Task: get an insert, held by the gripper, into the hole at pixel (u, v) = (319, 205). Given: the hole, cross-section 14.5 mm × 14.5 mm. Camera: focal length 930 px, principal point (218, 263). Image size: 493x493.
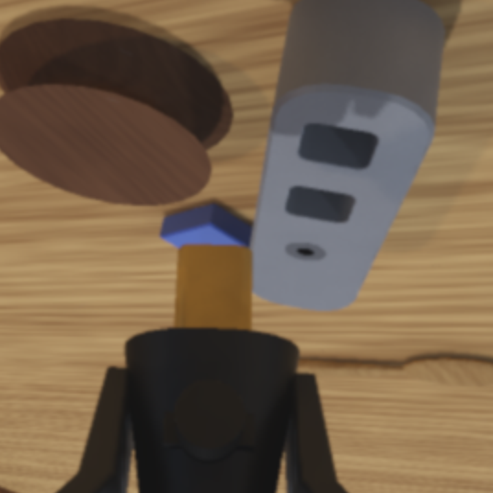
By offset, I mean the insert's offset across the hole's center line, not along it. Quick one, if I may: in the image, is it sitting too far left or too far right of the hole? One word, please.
left

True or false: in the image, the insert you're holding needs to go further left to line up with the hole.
False

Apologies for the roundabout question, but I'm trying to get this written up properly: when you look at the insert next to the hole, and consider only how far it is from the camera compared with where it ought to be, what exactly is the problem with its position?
It's too close to the camera

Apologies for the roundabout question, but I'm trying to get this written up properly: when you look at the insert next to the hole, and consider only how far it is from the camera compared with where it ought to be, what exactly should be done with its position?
Move it farther from the camera

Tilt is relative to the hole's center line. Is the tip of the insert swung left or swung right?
It's swung left.

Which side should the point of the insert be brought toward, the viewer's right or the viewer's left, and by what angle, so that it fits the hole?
The viewer's right, 9°
